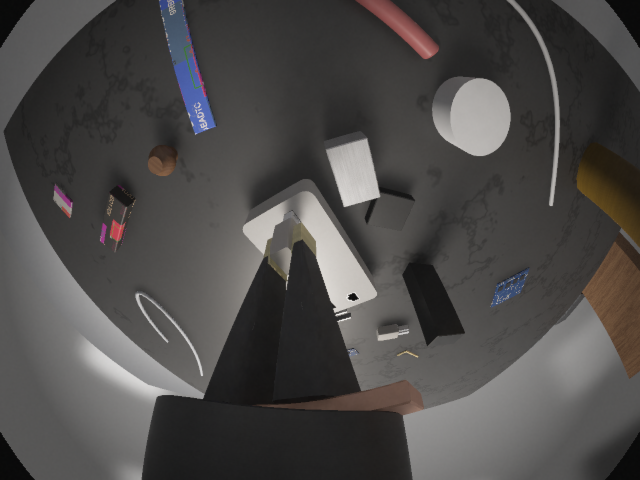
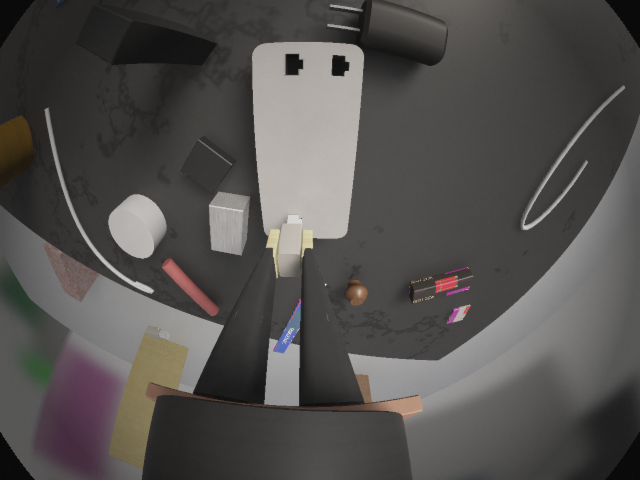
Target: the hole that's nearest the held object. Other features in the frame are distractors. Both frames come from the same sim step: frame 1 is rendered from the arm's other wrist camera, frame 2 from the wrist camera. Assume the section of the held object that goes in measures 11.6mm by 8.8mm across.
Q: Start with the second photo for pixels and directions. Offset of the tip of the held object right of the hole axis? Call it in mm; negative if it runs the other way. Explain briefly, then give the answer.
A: Tip at (293,221), hole at (293,221)
Gap along the axis ≈ 0.2 mm
Pushed straight in, it lands at (293,221)
Its miss has a component of 0.0 px right
Scale that way ≈ 1.49 px/mm
Offset = 0.0 / 1.49 = 0.0 mm
Answer: 0.0
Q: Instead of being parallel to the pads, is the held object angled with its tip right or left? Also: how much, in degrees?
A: 0 degrees
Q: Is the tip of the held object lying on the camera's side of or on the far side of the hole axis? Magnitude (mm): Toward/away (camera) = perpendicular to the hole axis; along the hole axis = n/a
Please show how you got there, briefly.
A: The second photo: tip at (293,221), hole at (293,221)
The first photo: tip at (293,218), hole at (293,218)
Let g be the gap along the axis, d the offset away from the second photo's camera, and s the offset to the right in the second photo
s ≈ 0.0 mm
In the second photo it looks 0.2 mm out along the axis: 0.55 g + 0.84 d = 0.2
In the first photo it looks 0.1 mm out along the axis: 0.54 g - 0.71 d + 0.45 s = 0.1
Solving: g = 0.3 mm, d = 0.1 mm
Answer: far side, 0.1 mm
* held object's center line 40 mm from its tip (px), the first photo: (287,259)
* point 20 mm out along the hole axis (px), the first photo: (291,236)
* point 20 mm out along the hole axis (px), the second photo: (291,239)
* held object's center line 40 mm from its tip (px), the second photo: (289,263)
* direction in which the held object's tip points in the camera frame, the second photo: [-0.04, -0.62, 0.78]
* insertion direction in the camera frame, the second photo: [-0.03, -0.61, 0.79]
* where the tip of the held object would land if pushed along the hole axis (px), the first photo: (293,218)
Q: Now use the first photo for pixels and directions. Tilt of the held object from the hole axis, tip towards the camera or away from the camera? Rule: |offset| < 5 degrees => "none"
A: none
